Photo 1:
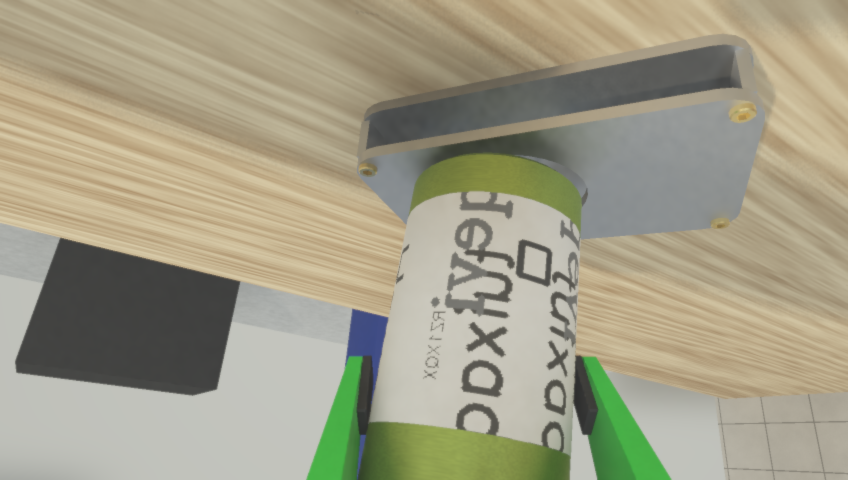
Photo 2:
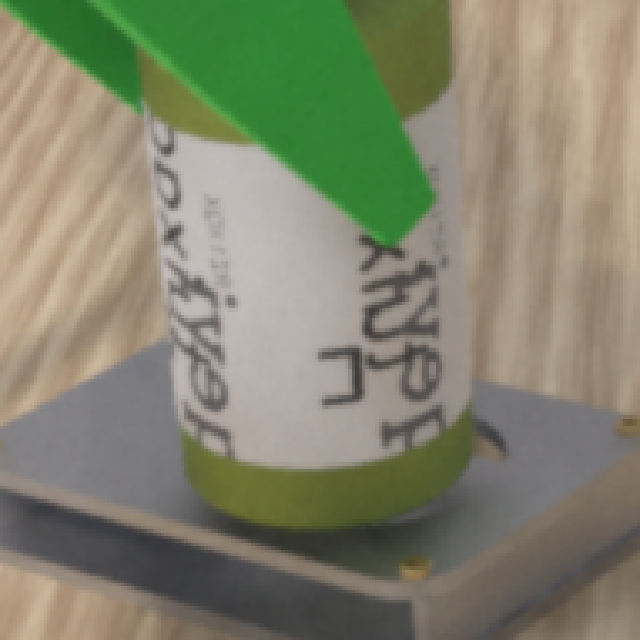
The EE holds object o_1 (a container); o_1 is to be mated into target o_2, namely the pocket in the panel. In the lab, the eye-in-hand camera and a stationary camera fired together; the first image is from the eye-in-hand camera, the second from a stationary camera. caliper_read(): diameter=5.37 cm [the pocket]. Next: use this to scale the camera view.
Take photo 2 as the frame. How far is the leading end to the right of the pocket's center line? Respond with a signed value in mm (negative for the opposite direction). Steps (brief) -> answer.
Leading end at (329, 460), pocket at (360, 462)
Gap along the axis ≈ 4.0 mm
Pushed straight in, it lands at (331, 481)
Its miss has a component of 30.8 px left
Scale that way ≈ 5.5 px/mm
Offset = 30.8 / 5.5 = 5.6 mm
Answer: -5.6
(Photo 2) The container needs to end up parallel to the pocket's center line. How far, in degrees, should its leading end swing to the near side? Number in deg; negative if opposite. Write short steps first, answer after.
If it were straight, the container would be seen about 65° from end-on
It's seen about 60° from end-on
Its rear end leans 65 - 60 = 5° to the near side, so its leading end points to the far side
Answer: 5
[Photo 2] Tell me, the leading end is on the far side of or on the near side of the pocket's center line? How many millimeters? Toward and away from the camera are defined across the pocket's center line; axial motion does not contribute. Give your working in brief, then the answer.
Photo 2: leading end at (329, 460), pocket at (360, 462)
Photo 1: leading end at (496, 196), pocket at (504, 198)
Let g be the gap along the axis, d the offset away from photo 2's camera, and s the offset to the right in photo 2
s ≈ -5.6 mm
In photo 2 it looks 0.7 mm out along the axis: 0.91 g + 0.42 d = 0.7
In photo 1 it looks -2.5 mm across the axis (right is positive): 0.83 d - 0.56 s = -2.5
Solving: g = 3.9 mm, d = -6.8 mm
Answer: near side, 6.8 mm
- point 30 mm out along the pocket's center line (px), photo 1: (503, 283)
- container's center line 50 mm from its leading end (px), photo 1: (477, 350)
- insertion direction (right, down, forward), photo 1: [0.07, -0.92, 0.39]
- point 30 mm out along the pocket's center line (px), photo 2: (346, 310)
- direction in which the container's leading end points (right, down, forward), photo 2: [0.08, 0.83, 0.56]
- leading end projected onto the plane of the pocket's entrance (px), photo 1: (496, 185)
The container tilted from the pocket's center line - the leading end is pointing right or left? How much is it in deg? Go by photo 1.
right, 5°
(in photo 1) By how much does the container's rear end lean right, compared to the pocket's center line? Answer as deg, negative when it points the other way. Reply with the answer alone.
-5
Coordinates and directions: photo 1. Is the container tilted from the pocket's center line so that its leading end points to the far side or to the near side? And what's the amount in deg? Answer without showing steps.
far side, 2°
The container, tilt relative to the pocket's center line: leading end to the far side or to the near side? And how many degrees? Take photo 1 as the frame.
far side, 2°
